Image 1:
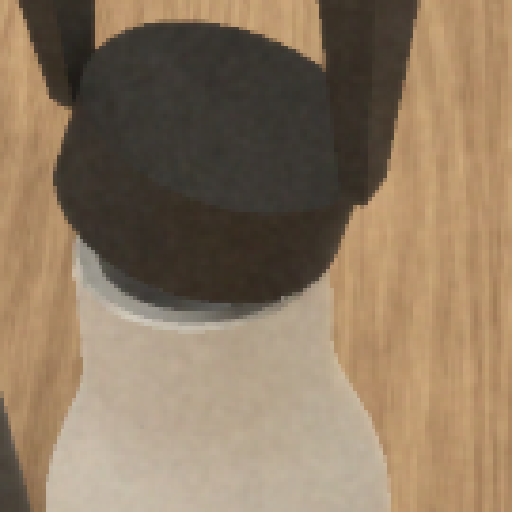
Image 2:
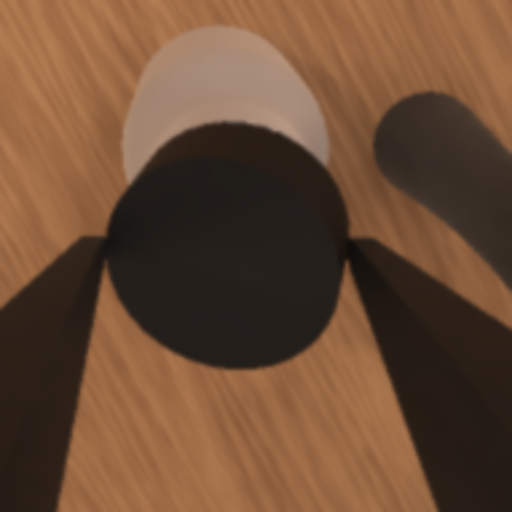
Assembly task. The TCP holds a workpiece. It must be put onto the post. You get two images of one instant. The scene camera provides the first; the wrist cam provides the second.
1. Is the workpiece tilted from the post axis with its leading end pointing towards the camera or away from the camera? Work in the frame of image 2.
towards
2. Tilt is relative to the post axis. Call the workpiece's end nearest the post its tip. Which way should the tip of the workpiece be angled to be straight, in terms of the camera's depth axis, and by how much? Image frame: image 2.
Away from the camera, 7°
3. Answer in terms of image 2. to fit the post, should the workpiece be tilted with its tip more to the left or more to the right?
left
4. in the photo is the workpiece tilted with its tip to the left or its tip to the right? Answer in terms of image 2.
right
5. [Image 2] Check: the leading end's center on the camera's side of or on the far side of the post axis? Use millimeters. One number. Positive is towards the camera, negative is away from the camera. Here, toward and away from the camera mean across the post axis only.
-0.3
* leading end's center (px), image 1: [197, 204]
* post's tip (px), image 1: [201, 241]
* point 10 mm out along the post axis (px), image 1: [197, 181]
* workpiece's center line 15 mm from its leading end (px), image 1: [228, 115]
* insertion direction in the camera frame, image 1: [-0.01, 0.82, 0.57]
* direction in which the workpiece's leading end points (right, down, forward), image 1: [-0.32, 0.80, 0.51]
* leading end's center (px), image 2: [238, 223]
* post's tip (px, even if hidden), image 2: [234, 211]
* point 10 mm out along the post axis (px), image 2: [237, 229]
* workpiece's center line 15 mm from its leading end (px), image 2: [218, 267]
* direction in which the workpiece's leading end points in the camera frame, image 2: [0.30, -0.34, 0.89]
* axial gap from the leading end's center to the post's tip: 5.9 mm
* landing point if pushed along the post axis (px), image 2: [236, 212]
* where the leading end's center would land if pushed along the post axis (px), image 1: [200, 239]
